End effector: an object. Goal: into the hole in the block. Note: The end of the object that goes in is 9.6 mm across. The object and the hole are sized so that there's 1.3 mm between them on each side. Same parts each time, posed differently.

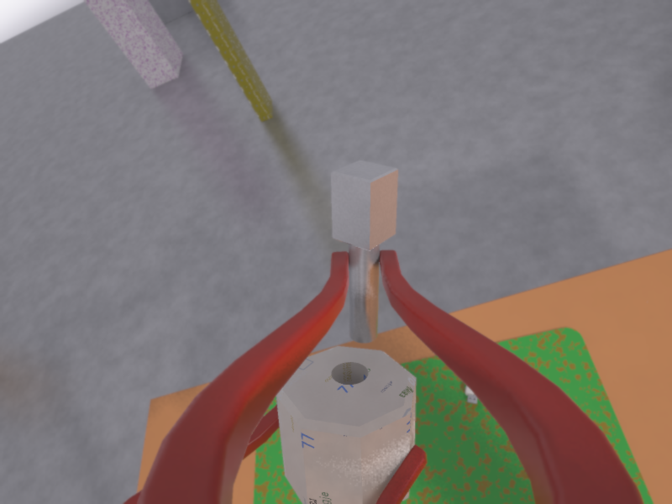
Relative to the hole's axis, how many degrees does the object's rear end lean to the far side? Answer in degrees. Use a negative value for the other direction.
-5

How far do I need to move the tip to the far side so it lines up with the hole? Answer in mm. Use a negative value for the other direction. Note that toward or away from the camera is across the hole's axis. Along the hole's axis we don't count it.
-10

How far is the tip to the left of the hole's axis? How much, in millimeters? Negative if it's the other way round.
-5
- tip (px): [363, 334]

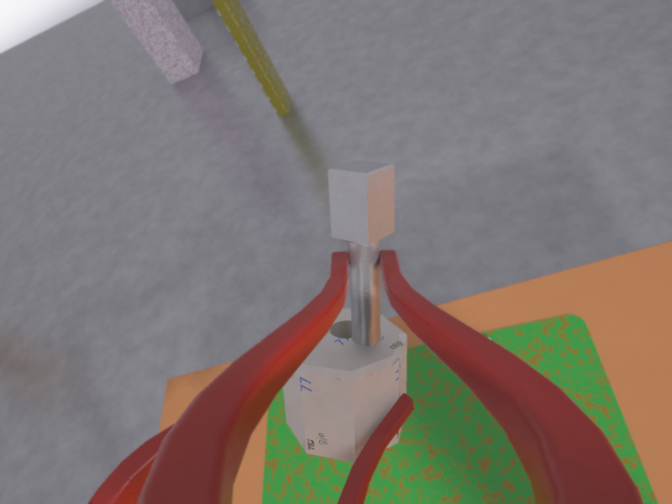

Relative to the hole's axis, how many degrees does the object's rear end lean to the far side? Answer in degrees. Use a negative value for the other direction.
0

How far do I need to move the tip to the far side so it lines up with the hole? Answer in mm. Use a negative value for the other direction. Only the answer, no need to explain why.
12

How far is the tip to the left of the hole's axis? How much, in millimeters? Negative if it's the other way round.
-7
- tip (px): [366, 338]

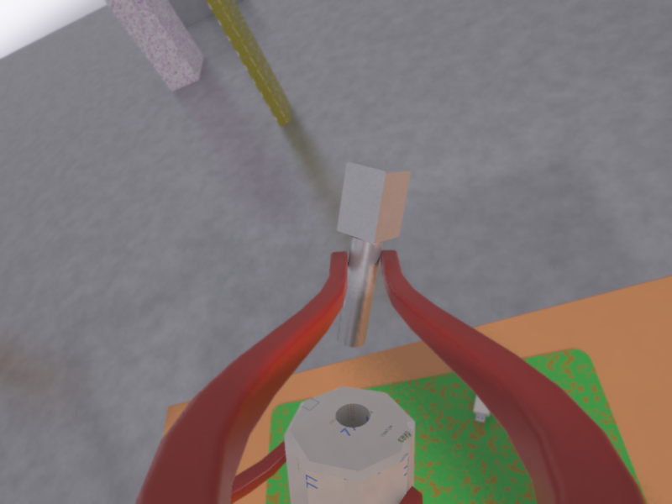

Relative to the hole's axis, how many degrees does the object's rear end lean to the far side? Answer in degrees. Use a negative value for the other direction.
3

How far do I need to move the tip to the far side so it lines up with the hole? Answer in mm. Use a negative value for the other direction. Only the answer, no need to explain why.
-2

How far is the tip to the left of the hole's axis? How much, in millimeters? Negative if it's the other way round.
0
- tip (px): [350, 339]

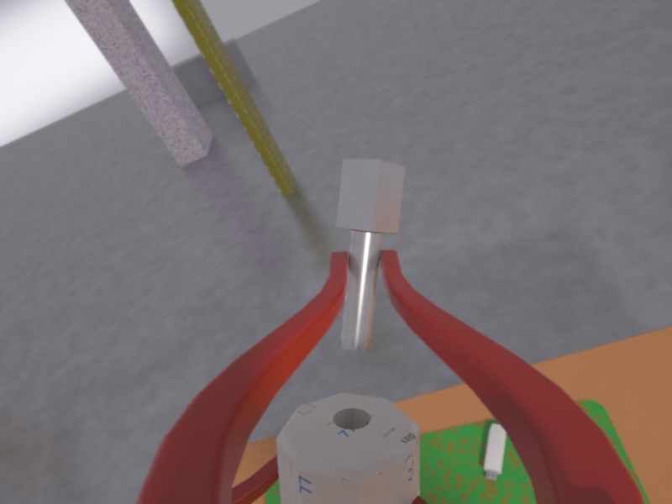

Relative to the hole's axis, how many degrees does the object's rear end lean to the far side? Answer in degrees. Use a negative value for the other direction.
9

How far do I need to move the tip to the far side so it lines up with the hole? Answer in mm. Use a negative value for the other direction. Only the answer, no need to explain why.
-3

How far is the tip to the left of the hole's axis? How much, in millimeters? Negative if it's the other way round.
-2
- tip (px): [354, 346]

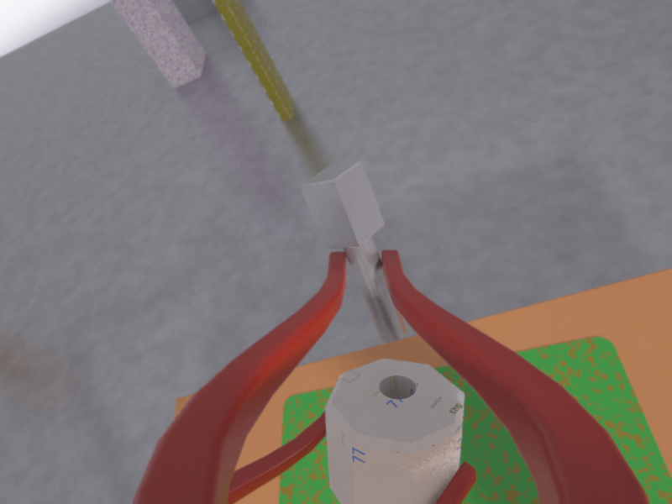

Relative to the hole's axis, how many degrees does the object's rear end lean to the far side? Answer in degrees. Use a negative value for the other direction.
-2

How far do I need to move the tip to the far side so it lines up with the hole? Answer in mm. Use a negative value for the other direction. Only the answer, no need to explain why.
-9

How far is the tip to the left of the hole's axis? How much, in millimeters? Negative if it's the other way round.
2
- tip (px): [393, 333]

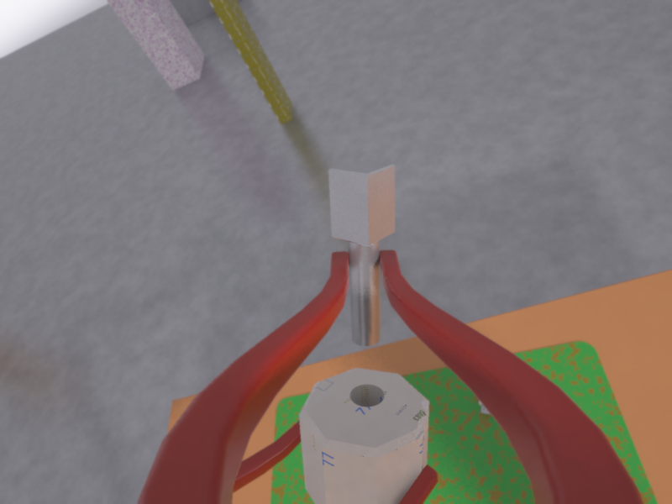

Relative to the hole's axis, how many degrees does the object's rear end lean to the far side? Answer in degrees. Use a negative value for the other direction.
0

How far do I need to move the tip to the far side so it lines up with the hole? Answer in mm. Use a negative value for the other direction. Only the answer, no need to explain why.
0

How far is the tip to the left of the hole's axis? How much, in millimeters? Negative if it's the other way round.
0
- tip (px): [365, 338]

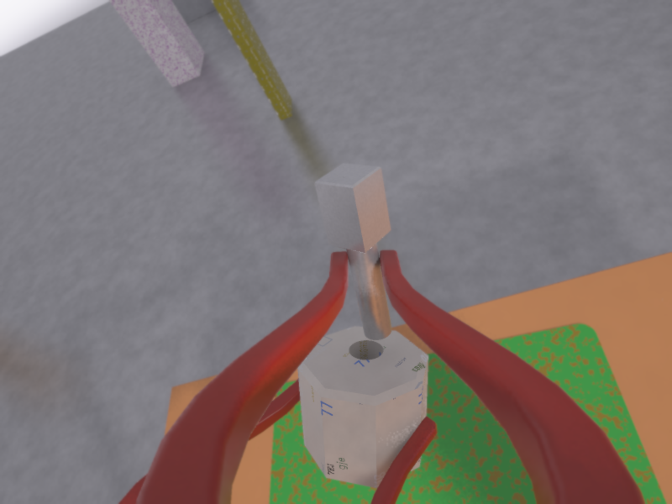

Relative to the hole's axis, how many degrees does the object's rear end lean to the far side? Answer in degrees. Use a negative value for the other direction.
-9

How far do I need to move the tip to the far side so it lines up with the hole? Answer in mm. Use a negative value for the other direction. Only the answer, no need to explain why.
2

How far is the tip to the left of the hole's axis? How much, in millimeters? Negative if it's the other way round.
-4
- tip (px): [377, 330]

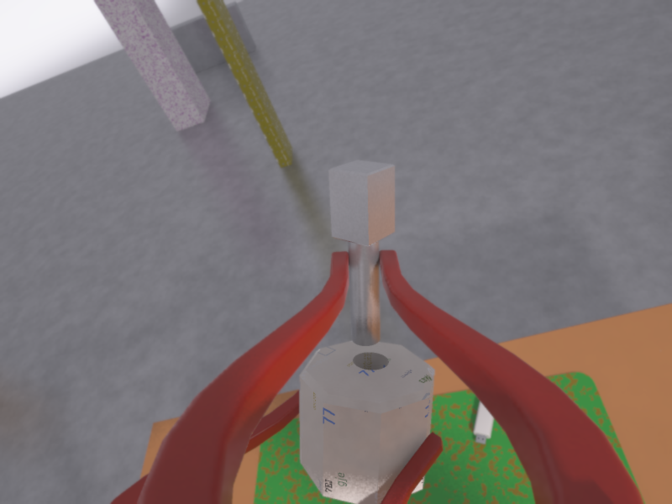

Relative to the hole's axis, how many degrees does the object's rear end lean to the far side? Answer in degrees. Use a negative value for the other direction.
-6

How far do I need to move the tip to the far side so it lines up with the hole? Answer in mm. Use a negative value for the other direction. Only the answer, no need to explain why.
0

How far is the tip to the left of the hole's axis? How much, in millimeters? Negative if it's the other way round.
2
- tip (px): [365, 338]
